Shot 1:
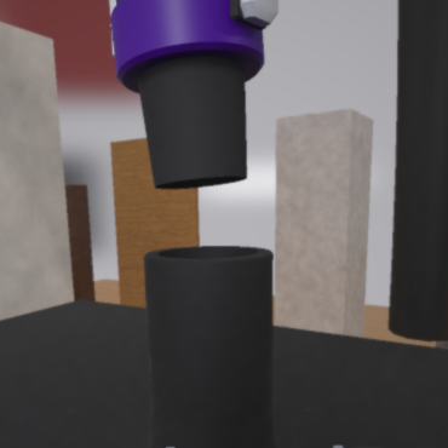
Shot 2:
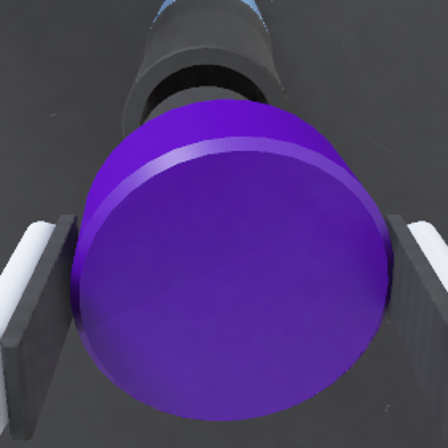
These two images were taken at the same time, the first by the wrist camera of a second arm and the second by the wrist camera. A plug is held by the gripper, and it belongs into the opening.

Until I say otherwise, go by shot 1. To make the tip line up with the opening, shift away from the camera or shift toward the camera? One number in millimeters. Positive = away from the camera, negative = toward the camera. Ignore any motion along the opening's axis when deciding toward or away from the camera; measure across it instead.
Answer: 1.5

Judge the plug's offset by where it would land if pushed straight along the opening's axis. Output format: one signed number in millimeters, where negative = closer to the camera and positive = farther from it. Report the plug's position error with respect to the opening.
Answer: -1.5

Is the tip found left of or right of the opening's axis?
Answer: Left

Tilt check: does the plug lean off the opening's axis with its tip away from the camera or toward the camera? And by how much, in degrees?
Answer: Toward, 4°

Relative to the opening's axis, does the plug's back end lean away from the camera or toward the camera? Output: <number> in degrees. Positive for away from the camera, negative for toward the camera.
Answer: 4

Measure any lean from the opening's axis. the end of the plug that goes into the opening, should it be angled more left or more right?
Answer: left

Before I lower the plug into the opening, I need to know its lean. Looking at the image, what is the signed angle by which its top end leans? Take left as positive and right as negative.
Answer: 4°

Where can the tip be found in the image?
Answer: [200, 183]

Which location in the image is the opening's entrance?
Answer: [208, 252]

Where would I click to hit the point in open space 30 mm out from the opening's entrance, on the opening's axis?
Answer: [205, 119]

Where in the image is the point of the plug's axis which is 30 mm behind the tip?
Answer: [188, 44]

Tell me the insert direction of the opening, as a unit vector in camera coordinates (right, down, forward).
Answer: [0.03, 0.98, 0.20]

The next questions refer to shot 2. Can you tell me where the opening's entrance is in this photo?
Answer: [206, 128]

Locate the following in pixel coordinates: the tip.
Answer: [205, 152]

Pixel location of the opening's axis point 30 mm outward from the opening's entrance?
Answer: [205, 206]

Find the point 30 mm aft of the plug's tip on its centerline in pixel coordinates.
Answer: [229, 258]

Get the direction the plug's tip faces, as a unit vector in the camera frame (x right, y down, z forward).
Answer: [-0.09, -0.27, 0.96]

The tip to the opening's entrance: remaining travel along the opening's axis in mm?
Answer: 16.0 mm

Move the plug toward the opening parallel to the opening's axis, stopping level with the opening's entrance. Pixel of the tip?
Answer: [206, 118]

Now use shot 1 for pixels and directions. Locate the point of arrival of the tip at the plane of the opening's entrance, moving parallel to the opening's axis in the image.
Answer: [202, 253]
